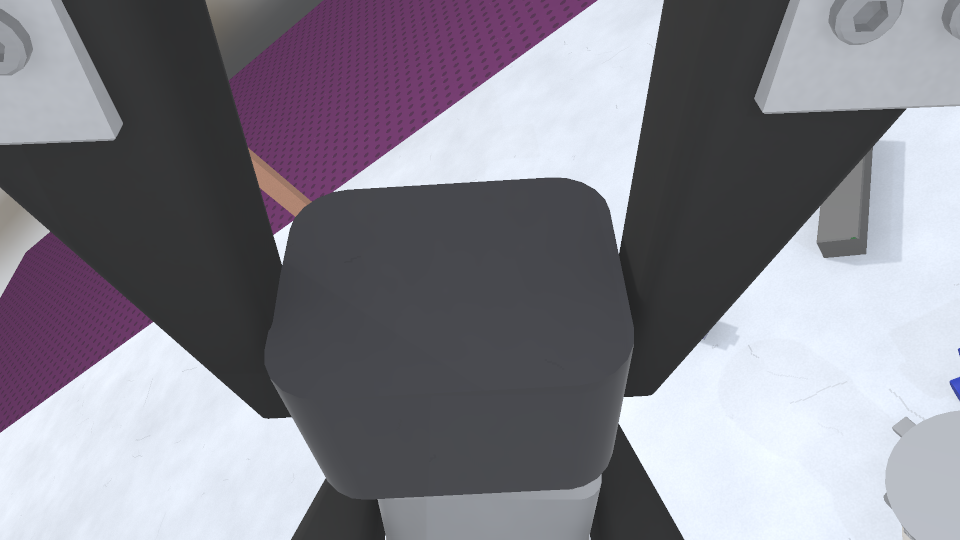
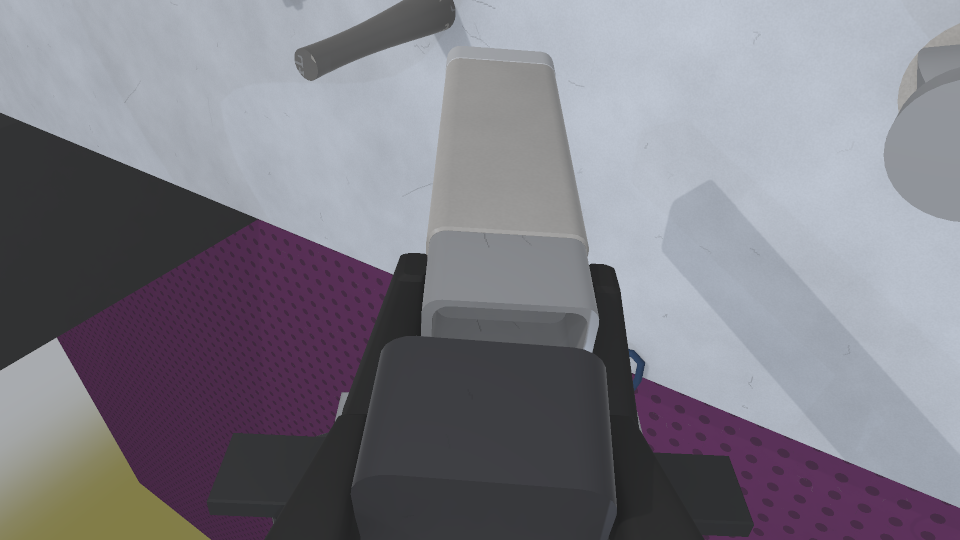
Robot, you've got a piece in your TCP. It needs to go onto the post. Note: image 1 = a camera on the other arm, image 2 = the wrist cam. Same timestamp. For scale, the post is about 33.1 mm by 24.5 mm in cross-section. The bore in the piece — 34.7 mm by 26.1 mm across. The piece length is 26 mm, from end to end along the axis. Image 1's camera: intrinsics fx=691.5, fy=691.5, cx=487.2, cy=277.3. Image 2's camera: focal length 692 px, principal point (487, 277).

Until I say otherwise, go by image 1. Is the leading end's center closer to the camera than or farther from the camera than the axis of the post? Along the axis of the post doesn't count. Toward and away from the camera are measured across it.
Closer
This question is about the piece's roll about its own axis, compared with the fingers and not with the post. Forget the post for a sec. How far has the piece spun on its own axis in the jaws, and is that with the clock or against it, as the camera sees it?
2 degrees with the clock
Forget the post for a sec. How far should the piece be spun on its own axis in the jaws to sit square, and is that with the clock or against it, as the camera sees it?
2 degrees against the clock
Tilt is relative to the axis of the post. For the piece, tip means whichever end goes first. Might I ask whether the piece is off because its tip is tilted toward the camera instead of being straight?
No
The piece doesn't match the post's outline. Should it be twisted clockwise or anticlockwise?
clockwise
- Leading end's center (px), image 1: (466, 391)
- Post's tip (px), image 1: (487, 425)
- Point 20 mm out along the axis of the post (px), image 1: (487, 341)
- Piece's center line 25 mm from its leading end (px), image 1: (449, 280)
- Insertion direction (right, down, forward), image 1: [0.00, 0.72, 0.70]
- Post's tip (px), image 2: (506, 351)
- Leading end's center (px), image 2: (490, 394)
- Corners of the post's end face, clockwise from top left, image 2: (421, 298), (602, 308), (581, 398), (419, 390)
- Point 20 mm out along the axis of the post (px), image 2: (509, 434)
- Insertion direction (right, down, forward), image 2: [0.00, -0.62, 0.78]
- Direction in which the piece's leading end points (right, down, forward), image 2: [0.06, -0.70, 0.71]
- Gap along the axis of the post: 10.2 mm
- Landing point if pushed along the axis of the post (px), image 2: (490, 354)
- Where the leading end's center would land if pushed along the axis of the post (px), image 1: (467, 431)
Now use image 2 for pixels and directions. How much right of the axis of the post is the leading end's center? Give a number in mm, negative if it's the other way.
-3.2
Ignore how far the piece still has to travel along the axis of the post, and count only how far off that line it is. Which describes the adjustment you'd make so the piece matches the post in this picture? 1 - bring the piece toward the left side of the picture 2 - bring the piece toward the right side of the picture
2
